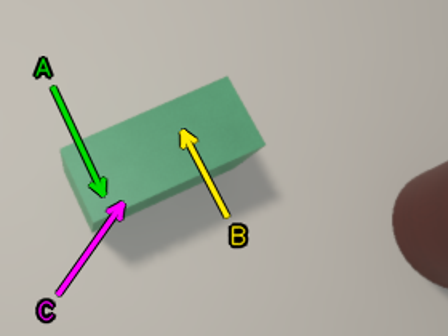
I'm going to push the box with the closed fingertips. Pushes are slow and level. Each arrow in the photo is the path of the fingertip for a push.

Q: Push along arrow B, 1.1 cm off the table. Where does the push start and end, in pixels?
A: From (226, 215) to (183, 132)

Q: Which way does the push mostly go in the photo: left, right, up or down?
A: up

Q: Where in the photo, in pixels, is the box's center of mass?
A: (155, 159)

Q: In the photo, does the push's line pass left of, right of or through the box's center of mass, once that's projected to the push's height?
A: Right of it

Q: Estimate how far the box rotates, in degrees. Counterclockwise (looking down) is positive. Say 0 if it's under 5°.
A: 30
